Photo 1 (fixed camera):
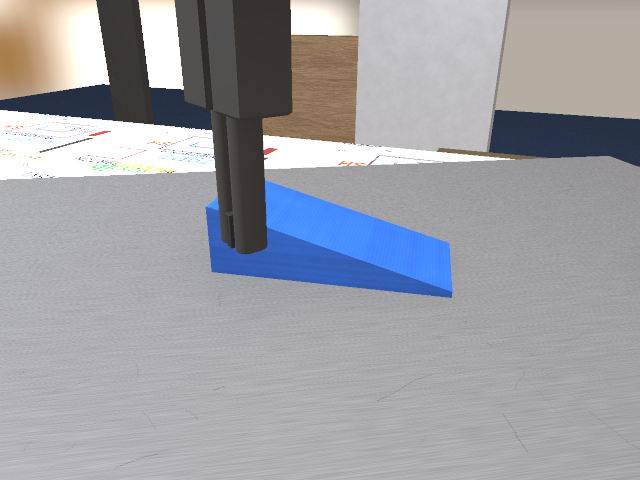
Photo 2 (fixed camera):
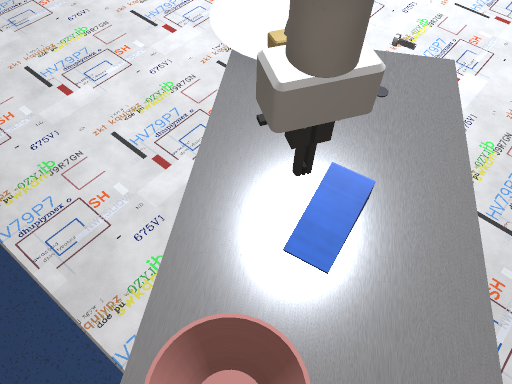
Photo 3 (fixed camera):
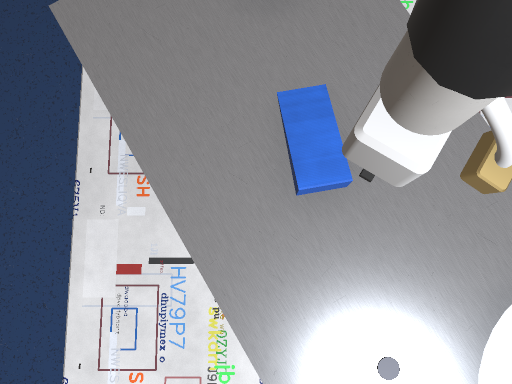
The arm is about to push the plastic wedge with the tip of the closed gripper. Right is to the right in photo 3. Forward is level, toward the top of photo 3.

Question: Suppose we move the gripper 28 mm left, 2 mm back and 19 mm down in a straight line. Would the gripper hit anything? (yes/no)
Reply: yes
